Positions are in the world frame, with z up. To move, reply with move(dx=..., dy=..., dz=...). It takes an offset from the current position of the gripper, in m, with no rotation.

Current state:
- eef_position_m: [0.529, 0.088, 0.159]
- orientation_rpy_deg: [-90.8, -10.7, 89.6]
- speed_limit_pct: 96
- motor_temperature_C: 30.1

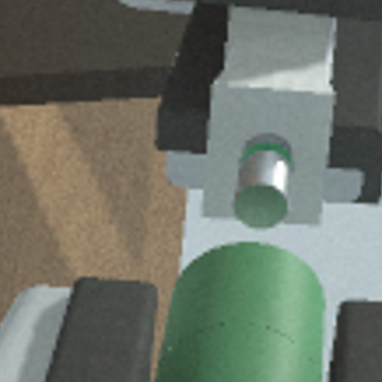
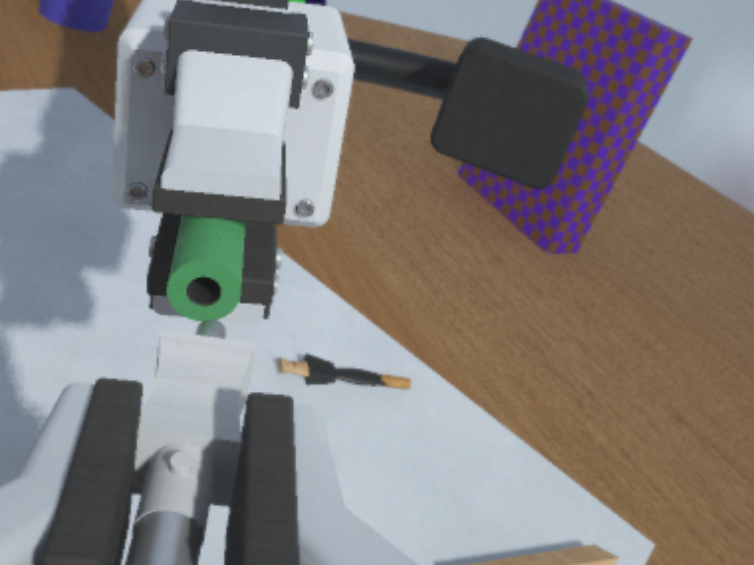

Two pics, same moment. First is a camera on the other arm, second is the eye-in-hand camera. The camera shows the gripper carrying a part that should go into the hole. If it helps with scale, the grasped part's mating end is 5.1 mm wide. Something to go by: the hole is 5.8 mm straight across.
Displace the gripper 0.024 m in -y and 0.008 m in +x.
move(dx=0.008, dy=-0.024, dz=0.000)
